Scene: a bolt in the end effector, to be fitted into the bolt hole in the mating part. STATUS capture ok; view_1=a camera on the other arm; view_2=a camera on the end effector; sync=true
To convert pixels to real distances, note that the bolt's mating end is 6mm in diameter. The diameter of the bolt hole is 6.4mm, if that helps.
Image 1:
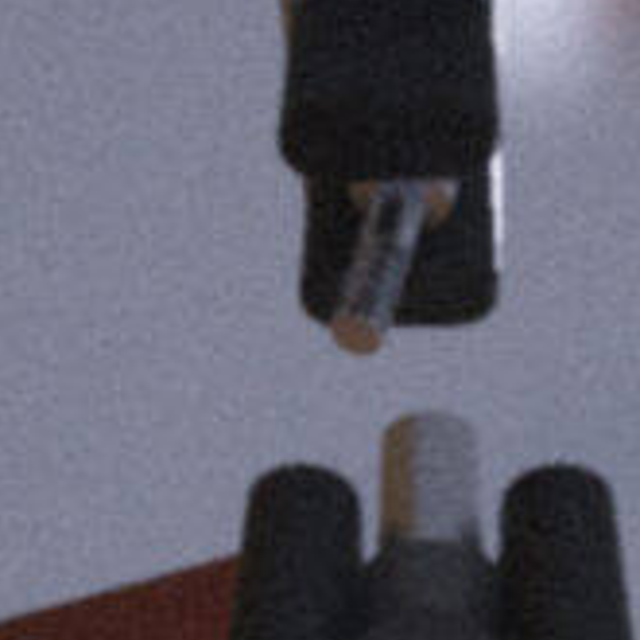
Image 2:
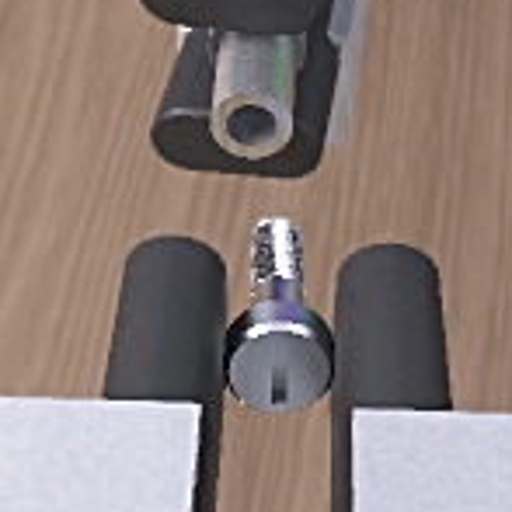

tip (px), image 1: [356, 337]
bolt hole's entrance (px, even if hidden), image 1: [430, 445]
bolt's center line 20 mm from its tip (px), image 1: [396, 209]
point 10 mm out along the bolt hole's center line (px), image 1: [430, 373]
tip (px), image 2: [276, 237]
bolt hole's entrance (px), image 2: [251, 125]
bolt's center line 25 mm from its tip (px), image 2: [279, 364]
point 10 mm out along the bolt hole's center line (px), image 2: [247, 177]
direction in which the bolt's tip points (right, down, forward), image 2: [-0.03, -0.47, 0.88]
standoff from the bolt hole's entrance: 12 mm
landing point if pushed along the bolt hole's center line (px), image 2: [278, 174]
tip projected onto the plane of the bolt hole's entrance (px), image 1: [352, 423]
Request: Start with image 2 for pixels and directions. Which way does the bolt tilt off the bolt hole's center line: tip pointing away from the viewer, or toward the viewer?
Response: away
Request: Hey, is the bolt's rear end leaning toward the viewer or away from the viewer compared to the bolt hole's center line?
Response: toward
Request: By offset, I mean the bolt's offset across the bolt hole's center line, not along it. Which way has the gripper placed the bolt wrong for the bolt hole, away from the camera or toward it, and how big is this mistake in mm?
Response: Away from the camera, 7 mm.
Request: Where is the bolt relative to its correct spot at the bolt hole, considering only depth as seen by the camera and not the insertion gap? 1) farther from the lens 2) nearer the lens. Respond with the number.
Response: 1
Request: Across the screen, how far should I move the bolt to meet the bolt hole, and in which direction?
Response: 4 mm to the left
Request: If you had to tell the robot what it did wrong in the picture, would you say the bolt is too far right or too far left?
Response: I'd say it's too far right.
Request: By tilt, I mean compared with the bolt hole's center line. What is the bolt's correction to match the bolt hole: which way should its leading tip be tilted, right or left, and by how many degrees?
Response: Right, 2 degrees
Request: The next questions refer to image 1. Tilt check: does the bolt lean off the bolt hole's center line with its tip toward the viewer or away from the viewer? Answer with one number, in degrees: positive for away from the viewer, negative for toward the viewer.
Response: 3
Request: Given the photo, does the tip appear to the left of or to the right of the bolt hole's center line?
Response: left
